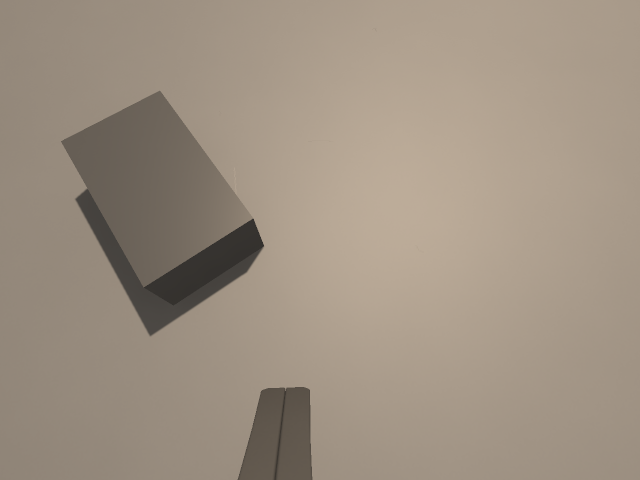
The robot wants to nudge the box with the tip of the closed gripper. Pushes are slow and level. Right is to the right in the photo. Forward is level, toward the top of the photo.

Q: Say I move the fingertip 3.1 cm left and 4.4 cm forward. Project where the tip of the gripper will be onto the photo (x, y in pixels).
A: [194, 243]

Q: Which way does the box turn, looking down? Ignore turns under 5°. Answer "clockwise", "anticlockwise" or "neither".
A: neither
